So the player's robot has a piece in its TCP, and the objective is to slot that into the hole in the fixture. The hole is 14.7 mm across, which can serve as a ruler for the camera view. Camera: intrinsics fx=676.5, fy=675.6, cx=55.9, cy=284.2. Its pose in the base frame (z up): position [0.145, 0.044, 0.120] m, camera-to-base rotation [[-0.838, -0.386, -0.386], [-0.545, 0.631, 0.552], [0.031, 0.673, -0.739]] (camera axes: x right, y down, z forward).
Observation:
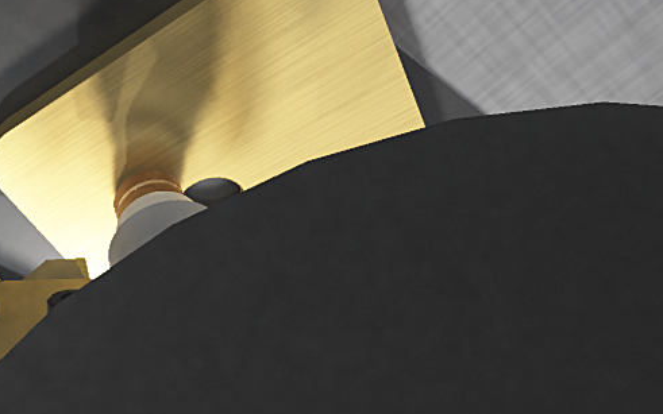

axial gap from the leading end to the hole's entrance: 0.7 mm
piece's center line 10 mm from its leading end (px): (158, 228)
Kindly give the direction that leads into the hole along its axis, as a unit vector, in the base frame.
[0.00, 0.00, -1.00]
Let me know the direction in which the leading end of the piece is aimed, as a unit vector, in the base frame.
[0.07, 0.05, -1.00]
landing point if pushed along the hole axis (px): (146, 196)
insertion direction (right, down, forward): [-0.03, -0.67, 0.74]
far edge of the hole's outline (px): (217, 234)
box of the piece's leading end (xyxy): [114, 170, 179, 224]
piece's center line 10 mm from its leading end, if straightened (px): (153, 228)
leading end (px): (147, 198)
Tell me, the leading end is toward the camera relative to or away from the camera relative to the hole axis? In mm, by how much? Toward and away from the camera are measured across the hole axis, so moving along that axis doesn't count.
7.6 mm toward
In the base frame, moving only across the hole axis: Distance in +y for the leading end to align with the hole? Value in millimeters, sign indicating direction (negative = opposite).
-4.7
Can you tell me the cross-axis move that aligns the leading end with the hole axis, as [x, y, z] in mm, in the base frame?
[-13.3, -4.7, 0.0]
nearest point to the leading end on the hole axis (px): (211, 210)
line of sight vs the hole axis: 38°
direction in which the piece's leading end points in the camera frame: [-0.12, -0.66, 0.74]
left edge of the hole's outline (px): (176, 218)
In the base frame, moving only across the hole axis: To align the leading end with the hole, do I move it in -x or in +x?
-x
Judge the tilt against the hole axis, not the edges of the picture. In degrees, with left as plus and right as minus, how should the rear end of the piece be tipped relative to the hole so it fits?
+5°
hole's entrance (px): (210, 208)
